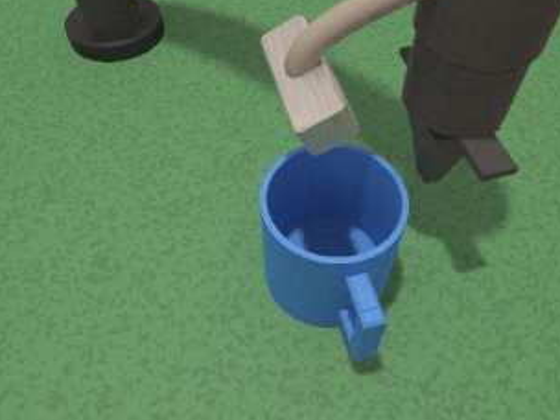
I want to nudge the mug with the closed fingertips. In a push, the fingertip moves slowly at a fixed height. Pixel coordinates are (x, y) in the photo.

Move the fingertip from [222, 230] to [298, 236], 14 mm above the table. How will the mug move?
It slides, and turns clockwise by about 10° (seen from above).
